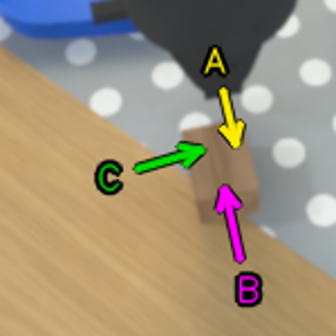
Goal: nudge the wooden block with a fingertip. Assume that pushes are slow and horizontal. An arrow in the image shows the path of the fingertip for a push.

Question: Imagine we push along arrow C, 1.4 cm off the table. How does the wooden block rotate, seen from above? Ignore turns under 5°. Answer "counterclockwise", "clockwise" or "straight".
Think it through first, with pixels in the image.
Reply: The push goes from (138, 168) to (200, 150).
In the image, it goes mostly right.
The center of mass is at (221, 171).
The push's line passes above the center of mass.
Pushing right, above the center of mass, turns it clockwise.
Answer: clockwise
